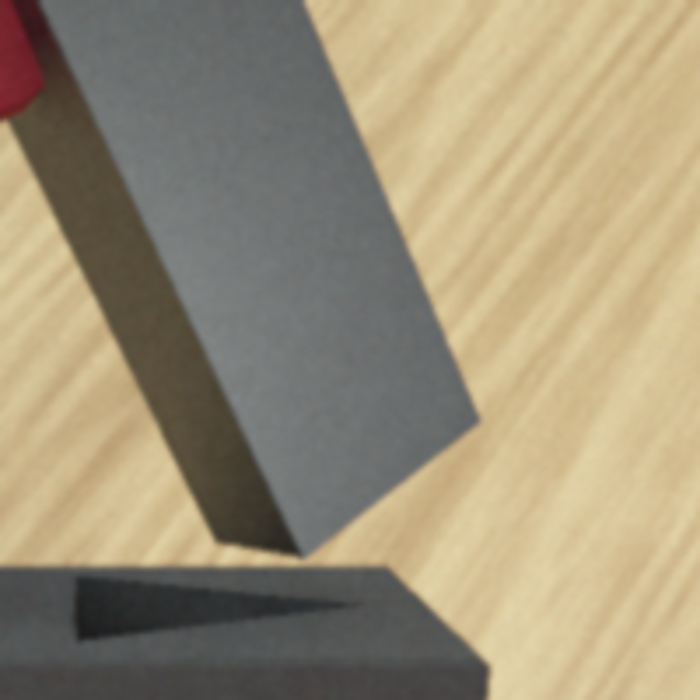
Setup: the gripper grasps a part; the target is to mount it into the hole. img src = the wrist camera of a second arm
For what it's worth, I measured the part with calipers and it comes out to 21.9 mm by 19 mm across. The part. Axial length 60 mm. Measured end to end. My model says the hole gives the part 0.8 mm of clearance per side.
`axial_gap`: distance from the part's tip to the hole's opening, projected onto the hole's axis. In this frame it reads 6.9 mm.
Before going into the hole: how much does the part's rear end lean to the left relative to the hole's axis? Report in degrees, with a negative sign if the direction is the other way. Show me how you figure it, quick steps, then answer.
Tip at x=331, y=507
30 mm back along its center line: x=141, y=97
If it were straight, that would be at x=356, y=37
The difference has a component of 212.8 px to the left
At about 15.41 px/mm, that's 212.8 / 15.41 = 13.8 mm
Its rear end leans asin(13.8 / 30) = 27° that way, so its tip points to the right
Answer: +27
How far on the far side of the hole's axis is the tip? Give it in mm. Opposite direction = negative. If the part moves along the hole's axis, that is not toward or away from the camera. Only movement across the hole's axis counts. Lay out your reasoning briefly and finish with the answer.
Tip at x=331, y=507, hole at x=171, y=605
Gap along the axis ≈ 6.9 mm
Pushed straight in, it lands at x=326, y=603
Its miss has a component of 4.6 px further from the camera
Scale that way ≈ 2.7 px/mm
Offset = 4.6 / 2.7 = 1.7 mm
Answer: +1.7
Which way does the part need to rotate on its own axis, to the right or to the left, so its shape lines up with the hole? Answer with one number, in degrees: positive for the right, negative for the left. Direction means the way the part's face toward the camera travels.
-13
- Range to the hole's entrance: 11.1 cm
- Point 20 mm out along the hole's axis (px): x=176, y=315
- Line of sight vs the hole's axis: 79 degrees
